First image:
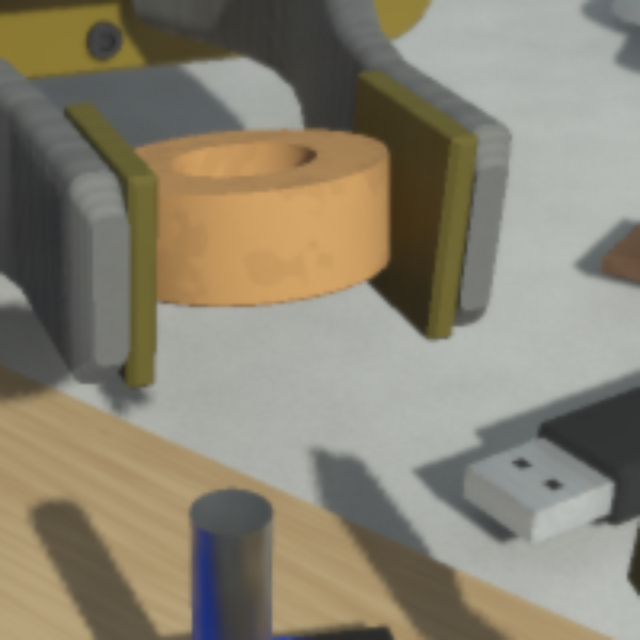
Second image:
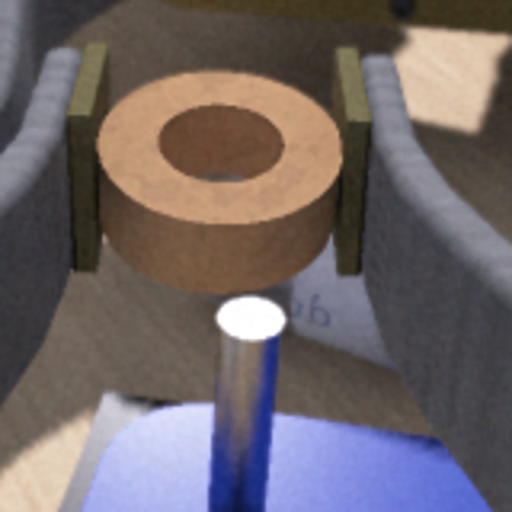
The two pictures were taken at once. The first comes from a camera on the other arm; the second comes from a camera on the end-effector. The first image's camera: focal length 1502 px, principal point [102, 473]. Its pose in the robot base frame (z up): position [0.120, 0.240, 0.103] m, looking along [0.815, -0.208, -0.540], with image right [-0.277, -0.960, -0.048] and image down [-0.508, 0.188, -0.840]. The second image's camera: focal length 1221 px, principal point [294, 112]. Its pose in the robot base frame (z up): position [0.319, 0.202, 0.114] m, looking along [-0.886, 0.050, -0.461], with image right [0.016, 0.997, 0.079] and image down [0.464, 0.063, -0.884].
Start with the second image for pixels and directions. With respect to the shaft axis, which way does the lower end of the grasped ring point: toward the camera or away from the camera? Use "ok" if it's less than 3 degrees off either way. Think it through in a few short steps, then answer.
Lower end at [217, 212]
10 mm back along its center line: [222, 127]
If it were straight, that would be at [223, 118]
The difference has a component of 8.5 px toward the camera
At about 5.28 px/mm, that's 8.5 / 5.28 = 1.6 mm
Its tail end leans asin(1.6 / 10) = 9° that way, so its lower end points away from the camera
Answer: away

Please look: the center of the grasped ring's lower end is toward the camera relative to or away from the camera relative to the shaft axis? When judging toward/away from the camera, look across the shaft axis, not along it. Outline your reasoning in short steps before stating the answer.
The second image: lower end at [217, 212], shaft at [251, 318]
The first image: lower end at [247, 265], shaft at [231, 511]
Let g be the gap along the axis, d the offset away from the second image's camera, and s the offset to the right in the second image
s ≈ -4.0 mm
In the second image it looks 9.6 mm out along the axis: 0.8 g + 0.6 d + 0.01 s = 9.6
In the first image it looks 19.4 mm out along the axis: 0.83 g - 0.53 d - 0.19 s = 19.4
Solving: g = 17.7 mm, d = -7.5 mm
Answer: toward
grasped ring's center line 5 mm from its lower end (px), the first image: [244, 202]
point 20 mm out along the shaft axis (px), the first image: [231, 286]
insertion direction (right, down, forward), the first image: [0.05, 0.84, 0.54]
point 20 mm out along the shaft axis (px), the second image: [263, 155]
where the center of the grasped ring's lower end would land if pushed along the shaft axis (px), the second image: [208, 361]
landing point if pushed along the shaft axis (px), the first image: [246, 456]

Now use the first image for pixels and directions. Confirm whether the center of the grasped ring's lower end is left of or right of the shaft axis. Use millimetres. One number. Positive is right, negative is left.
1.3

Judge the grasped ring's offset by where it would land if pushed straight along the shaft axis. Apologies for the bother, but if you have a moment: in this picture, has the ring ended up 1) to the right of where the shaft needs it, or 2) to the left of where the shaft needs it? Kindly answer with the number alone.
1
